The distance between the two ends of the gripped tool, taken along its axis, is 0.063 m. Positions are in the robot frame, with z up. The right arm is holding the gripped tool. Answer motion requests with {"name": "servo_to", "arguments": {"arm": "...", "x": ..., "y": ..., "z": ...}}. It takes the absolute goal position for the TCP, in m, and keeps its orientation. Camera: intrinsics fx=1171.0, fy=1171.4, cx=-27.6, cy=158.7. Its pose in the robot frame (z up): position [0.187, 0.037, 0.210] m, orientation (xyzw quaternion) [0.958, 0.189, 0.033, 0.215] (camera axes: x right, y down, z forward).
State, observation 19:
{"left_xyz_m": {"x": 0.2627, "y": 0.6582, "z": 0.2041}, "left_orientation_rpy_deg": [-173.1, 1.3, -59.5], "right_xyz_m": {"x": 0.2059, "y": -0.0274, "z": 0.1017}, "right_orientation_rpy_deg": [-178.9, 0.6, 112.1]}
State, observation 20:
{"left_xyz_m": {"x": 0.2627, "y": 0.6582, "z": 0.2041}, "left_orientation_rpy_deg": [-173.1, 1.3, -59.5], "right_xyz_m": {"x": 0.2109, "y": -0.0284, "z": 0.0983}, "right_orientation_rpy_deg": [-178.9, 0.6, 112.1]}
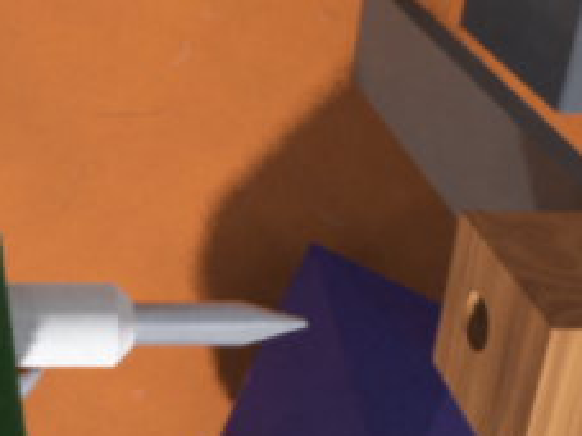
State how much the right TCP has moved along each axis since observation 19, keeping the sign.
{"x": 0.0050, "y": -0.0010, "z": -0.0034}
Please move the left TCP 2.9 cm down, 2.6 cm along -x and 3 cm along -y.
{"name": "servo_to", "arguments": {"arm": "left", "x": 0.2367, "y": 0.6282, "z": 0.1751}}
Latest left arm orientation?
[-173.1, 1.3, -59.5]
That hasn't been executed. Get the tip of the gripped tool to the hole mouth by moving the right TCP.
{"name": "servo_to", "arguments": {"arm": "right", "x": 0.2275, "y": -0.0212, "z": 0.0986}}
